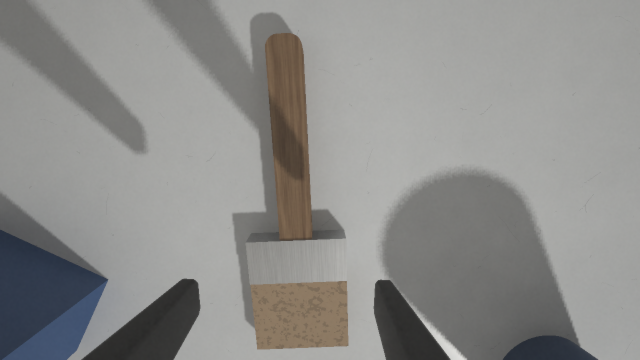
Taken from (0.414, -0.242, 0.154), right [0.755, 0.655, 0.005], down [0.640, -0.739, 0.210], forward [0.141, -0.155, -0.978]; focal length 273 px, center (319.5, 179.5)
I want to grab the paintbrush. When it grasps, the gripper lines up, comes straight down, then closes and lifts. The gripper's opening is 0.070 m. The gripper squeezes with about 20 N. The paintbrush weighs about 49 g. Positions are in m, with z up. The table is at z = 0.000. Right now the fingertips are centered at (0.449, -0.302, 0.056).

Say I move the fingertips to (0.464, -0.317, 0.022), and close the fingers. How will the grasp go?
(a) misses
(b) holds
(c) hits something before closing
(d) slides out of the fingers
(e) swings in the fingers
a
